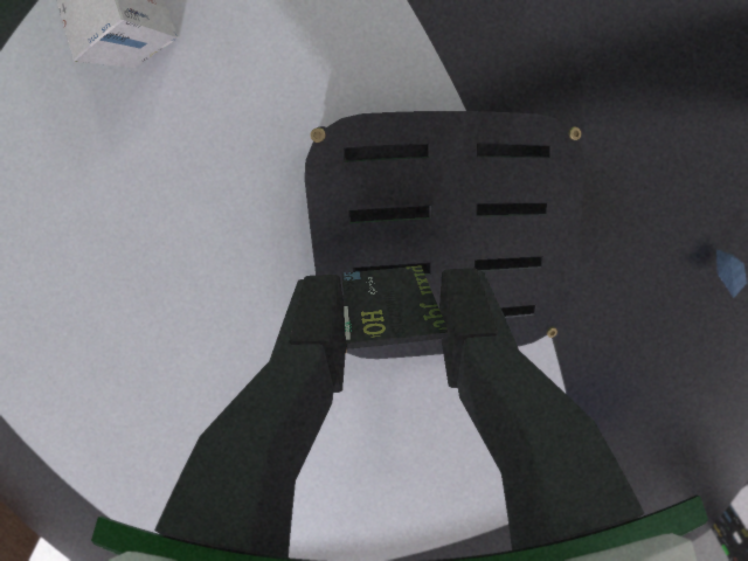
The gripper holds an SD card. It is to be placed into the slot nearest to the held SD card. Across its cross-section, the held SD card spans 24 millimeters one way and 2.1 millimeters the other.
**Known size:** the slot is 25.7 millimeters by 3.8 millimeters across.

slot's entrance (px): (392, 271)
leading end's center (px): (381, 272)
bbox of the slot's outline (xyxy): [353, 263, 430, 278]
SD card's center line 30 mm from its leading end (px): (396, 335)
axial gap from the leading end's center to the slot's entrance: 12.0 mm
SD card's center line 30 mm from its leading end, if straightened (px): (387, 323)
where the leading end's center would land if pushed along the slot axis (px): (380, 257)
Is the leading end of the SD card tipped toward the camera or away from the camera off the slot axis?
toward
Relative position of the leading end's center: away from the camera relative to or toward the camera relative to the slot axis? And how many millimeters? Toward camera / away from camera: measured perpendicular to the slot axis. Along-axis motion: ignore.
toward, 5.4 mm
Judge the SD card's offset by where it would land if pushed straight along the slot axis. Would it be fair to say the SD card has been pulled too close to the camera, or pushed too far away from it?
pulled
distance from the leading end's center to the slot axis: 6.4 mm
